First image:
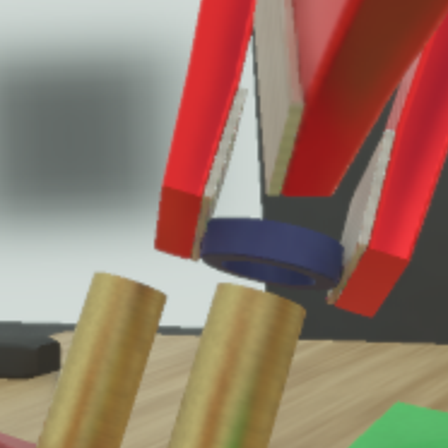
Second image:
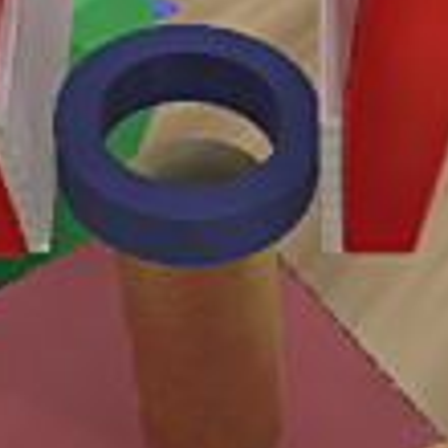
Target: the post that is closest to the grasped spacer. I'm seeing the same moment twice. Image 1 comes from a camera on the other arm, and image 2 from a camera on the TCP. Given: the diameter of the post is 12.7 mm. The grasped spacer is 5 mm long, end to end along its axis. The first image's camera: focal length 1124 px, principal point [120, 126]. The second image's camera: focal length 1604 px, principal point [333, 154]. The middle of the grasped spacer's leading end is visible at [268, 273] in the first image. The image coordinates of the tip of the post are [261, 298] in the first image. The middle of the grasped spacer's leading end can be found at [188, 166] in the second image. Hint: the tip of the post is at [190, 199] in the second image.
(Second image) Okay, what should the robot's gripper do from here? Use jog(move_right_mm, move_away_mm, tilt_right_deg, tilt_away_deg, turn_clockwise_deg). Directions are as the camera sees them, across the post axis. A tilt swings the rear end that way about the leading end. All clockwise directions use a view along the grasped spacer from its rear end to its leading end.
jog(-0.1, -0.1, -6, 1, 0)
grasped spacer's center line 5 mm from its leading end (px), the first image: [274, 238]
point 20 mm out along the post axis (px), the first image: [299, 165]
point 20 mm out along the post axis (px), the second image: [171, 1]
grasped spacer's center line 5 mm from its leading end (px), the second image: [190, 119]
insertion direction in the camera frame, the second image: [0.00, 0.68, 0.74]
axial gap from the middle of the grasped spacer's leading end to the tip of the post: 3.6 mm
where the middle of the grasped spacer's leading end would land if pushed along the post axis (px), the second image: [191, 198]
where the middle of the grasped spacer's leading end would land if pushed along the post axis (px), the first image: [260, 297]

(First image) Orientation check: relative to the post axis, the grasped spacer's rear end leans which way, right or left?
left

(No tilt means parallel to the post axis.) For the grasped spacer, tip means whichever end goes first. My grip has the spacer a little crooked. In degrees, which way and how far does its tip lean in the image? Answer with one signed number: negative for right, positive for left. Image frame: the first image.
-6°
